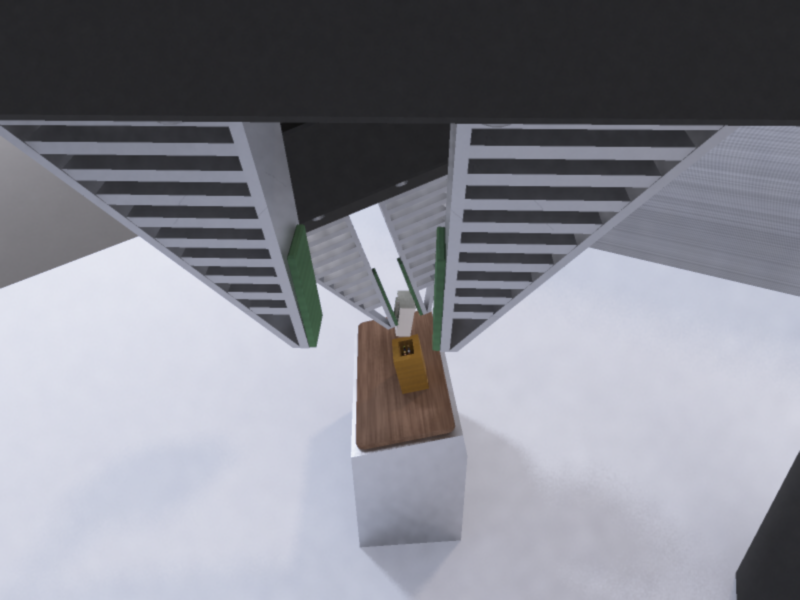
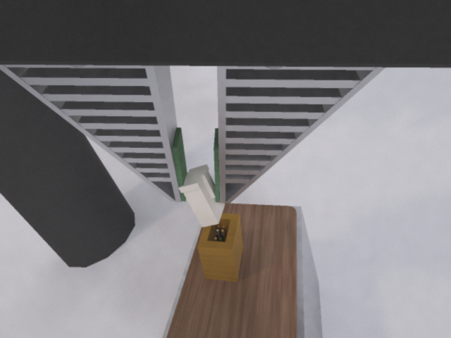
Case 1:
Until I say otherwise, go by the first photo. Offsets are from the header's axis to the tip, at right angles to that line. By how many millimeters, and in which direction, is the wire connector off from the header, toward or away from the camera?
2.2 mm away from the camera
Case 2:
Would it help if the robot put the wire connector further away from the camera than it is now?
No
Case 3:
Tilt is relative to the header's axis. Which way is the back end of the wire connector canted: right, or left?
It's canted right.
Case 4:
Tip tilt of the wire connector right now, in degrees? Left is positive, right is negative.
+17.3°
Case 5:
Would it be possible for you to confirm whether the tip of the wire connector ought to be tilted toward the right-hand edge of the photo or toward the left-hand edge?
It ought to be tilted toward the right-hand edge.
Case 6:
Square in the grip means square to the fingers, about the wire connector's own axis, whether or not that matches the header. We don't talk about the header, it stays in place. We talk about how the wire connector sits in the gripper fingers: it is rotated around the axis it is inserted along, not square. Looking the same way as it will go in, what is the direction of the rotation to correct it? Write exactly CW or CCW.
CCW
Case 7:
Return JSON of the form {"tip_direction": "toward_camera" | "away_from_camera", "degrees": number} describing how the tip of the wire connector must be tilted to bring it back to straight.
{"tip_direction": "toward_camera", "degrees": 9.5}
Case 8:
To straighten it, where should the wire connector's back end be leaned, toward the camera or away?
It should be leaned away from the camera.
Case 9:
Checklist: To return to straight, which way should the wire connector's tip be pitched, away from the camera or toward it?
The tip should be pitched 9.5° toward the camera.
